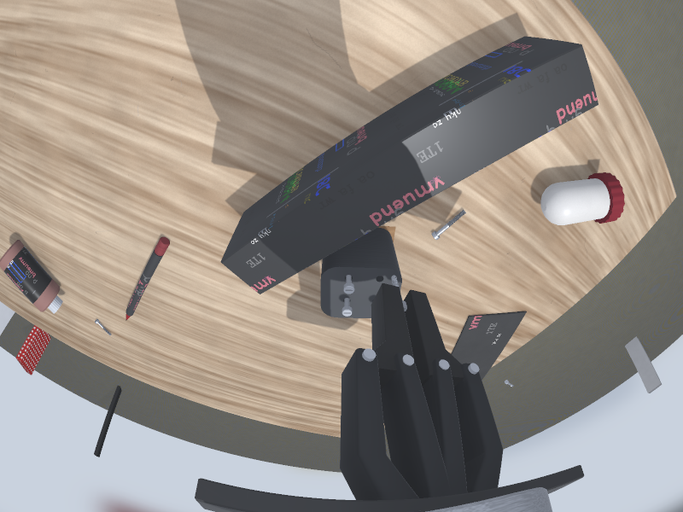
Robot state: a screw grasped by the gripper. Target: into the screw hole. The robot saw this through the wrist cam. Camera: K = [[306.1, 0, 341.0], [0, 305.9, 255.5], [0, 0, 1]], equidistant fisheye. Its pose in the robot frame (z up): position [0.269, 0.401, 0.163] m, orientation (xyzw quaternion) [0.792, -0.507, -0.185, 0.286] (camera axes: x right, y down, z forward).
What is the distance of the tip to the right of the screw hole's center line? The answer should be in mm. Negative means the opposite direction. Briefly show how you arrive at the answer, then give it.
Tip at [393, 277], screw hole at [379, 278]
Gap along the axis ≈ 0.3 mm
Pushed straight in, it lands at [393, 277]
Its miss has a component of 13.9 px right
Scale that way ≈ 1.83 px/mm
Offset = 13.9 / 1.83 = 7.6 mm
=> 7.6
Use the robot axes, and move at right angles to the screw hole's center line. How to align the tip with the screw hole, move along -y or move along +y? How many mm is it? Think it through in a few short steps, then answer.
Move right ≈ -7.6 mm, along [0.61, -0.79, -0.02]
Move to the far side ≈ -0.5 mm, along [-0.79, -0.61, 0.08]
y: -7.6 × -0.79 + -0.5 × -0.61 = 6.3 mm
=> +y, 6.3 mm
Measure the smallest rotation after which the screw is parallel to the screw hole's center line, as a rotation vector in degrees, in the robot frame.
[3, -5, 0]
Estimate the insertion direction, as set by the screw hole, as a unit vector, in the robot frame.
[-0.07, -0.03, -1.00]
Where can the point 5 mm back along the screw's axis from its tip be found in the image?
[395, 282]
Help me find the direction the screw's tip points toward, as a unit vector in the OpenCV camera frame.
[0.00, -0.49, 0.87]
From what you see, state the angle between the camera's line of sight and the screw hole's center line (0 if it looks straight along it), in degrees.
40°
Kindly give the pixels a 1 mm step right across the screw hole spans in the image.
1.8
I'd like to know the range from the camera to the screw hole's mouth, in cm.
16.7 cm
